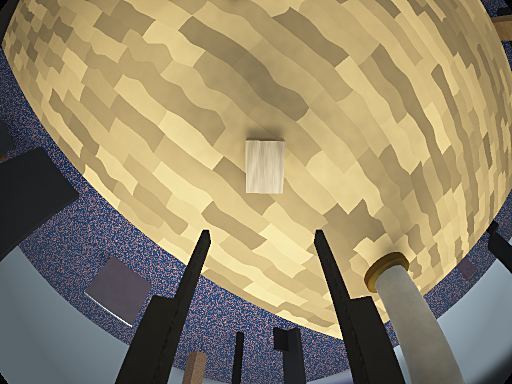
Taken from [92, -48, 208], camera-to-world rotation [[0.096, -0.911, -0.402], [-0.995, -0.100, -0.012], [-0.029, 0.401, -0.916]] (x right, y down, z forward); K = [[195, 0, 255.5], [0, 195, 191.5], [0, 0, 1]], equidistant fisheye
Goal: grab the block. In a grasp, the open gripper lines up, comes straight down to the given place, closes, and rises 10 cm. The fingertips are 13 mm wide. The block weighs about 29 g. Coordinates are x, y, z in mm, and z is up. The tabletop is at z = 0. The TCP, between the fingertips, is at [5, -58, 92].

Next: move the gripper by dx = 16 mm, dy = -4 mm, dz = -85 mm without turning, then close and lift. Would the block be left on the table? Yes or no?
No

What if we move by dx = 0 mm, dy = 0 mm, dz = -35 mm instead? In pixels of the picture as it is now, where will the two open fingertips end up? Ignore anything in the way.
[219, 213] and [305, 213]

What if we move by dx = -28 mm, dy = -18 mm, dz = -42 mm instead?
[237, 235] and [315, 234]
